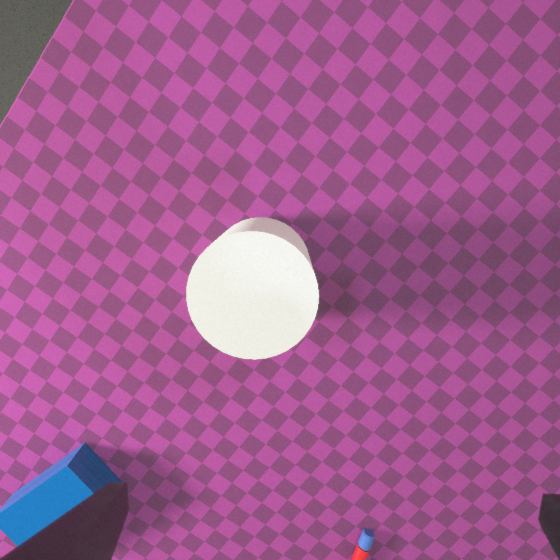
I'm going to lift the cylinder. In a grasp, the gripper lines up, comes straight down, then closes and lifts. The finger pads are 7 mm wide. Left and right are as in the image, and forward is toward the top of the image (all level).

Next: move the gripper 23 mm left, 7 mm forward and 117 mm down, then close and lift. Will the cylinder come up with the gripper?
Yes.

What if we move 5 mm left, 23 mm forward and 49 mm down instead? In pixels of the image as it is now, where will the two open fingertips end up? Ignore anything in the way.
[166, 302] and [434, 308]

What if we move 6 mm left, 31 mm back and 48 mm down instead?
[173, 471] and [418, 477]
